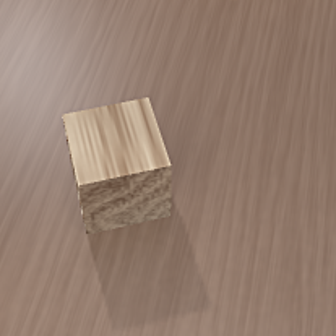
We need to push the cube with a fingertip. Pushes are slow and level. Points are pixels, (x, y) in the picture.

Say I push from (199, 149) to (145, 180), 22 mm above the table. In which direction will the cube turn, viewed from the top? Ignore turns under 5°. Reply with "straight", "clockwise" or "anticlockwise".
clockwise
